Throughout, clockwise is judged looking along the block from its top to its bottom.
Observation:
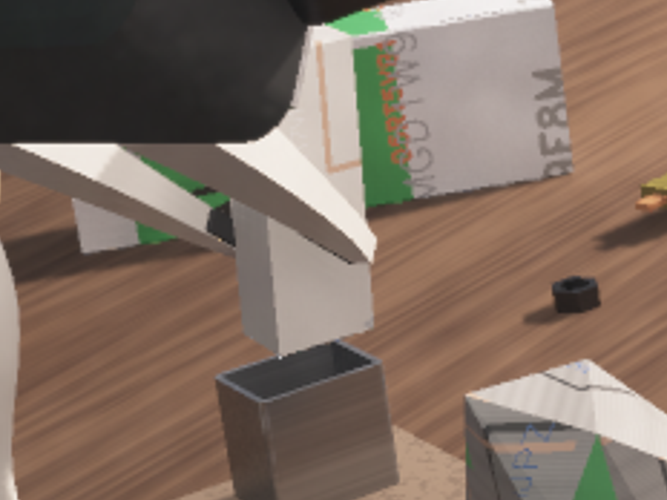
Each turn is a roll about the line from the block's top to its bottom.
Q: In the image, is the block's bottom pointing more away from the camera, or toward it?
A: Away
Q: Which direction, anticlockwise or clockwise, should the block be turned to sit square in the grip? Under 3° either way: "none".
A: Anticlockwise
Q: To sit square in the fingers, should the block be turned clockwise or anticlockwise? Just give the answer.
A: Anticlockwise
